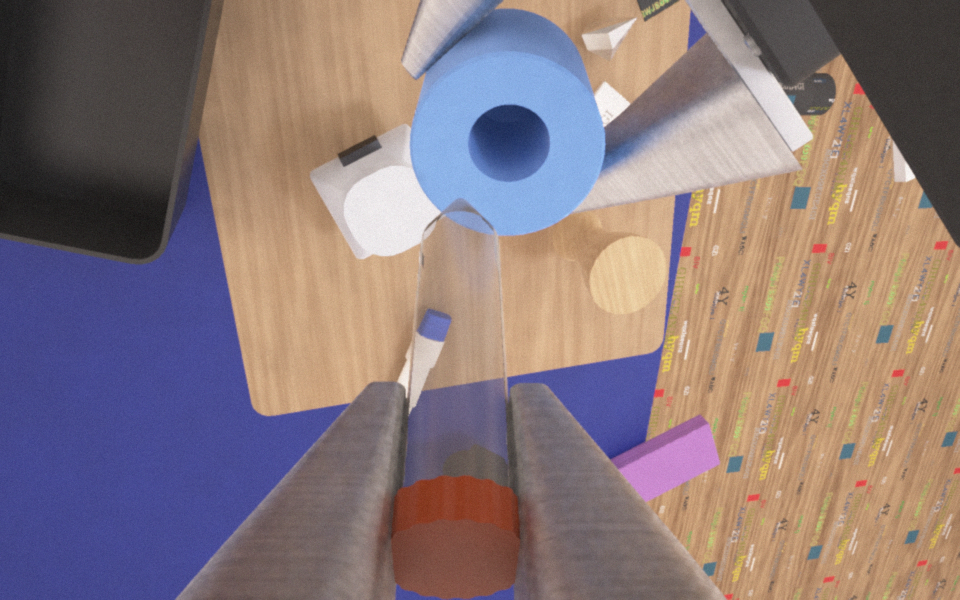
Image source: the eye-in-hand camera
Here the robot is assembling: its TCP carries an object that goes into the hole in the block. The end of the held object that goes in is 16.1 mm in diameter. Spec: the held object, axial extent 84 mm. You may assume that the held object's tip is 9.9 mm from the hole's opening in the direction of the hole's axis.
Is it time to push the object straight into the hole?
Not yet. Swing the object's rear end 2.1° left and 5.0° towards the camera, pivoting on its tip. Move the object 10.3 mm right and 10.6 mm towards the camera. Then guide it straight in.
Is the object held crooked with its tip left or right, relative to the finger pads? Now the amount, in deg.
0.0°
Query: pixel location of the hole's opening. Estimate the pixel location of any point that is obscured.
[509, 144]
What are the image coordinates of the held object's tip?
[460, 205]
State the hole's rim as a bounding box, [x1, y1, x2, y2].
[468, 104, 550, 181]
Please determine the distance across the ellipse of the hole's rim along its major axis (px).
82 px
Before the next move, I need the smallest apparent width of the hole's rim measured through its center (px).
77 px
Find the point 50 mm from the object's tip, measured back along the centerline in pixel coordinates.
[458, 370]
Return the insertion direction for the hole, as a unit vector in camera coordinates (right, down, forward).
[0.02, -0.58, 0.81]
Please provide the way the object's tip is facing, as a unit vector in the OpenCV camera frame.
[-0.01, -0.65, 0.76]
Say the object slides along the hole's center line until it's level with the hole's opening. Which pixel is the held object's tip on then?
[462, 185]
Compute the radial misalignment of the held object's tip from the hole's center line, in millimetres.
14.8 mm
